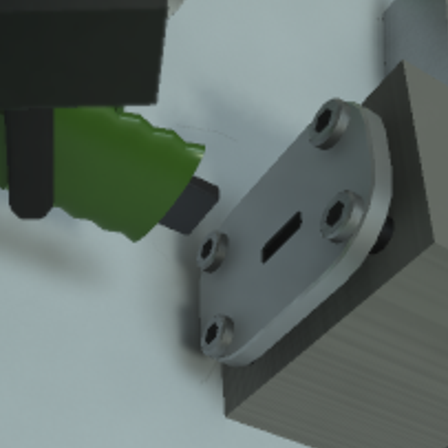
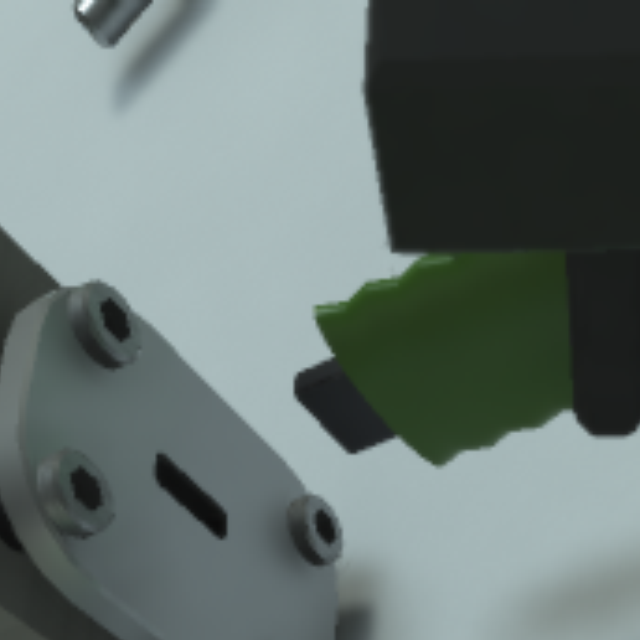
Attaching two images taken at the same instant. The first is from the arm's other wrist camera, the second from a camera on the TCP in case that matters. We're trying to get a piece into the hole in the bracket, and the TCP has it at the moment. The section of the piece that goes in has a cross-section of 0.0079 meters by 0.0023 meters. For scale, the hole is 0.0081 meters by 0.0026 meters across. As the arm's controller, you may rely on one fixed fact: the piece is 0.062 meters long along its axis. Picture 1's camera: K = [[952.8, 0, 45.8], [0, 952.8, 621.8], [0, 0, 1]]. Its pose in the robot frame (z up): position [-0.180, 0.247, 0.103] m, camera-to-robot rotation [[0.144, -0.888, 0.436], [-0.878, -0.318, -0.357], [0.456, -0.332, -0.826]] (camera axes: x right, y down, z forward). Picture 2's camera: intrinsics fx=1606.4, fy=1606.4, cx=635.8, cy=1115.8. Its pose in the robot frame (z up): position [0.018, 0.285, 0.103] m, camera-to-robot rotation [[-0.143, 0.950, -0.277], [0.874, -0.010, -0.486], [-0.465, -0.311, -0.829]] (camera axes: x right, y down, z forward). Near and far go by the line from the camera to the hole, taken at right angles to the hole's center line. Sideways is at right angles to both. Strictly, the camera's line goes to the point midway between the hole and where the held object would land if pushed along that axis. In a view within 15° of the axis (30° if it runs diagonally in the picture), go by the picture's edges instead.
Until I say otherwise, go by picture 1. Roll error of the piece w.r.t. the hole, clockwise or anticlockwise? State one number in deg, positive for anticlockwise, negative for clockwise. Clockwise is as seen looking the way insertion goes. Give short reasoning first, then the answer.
Across its tip, its midline runs from (186, 231) to (220, 191)
Matched to the hole, that would run from (186, 231) to (220, 191)
So it's rolled about 0°
So: 0
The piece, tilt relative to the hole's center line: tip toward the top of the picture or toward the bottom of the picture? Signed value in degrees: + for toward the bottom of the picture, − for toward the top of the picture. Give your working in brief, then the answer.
Tip at (203, 212)
20 mm back along its center line: (75, 156)
If it were straight, that would be at (75, 154)
The difference has a component of 1.4 px toward the bottom of the picture
At about 8.56 px/mm, that's 1.4 / 8.56 = 0.2 mm
Its back end leans asin(0.2 / 20) = 1° that way, so its tip points toward the top of the picture
So: -1
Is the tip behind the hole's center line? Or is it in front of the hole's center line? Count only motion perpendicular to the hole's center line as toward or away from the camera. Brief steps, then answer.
Picture 1: tip at (203, 212), hole at (280, 237)
Picture 2: tip at (323, 416), hole at (192, 497)
Let g be the gap along the axis, d the offset away from picture 1's camera, and s the offset downward in picture 1
s ≈ 1.1 mm
In picture 1 it looks 11.2 mm out along the axis: 0.86 g + 0.5 d = 11.2
In picture 2 it looks -1.9 mm across the axis (down is positive): 0.98 d + 0.22 s = -1.9
Solving: g = 14.3 mm, d = -2.2 mm
So: In front
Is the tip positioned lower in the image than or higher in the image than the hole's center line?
Lower
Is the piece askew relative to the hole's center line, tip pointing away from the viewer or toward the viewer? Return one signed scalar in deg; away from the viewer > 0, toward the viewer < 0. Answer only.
0
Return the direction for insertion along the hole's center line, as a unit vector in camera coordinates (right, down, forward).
[0.89, 0.19, 0.41]
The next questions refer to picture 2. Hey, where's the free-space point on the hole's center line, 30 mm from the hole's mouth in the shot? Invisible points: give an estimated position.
(487, 376)
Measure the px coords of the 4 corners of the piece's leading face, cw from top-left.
(293, 371), (353, 436), (351, 458), (291, 394)
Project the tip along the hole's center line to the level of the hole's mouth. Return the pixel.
(191, 471)
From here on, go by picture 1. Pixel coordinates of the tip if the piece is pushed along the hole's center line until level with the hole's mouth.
(284, 248)
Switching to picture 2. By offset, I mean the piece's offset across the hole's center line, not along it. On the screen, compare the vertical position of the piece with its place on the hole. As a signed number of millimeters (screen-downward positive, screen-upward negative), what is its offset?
-1.9 mm
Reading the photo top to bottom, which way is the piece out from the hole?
Toward the top
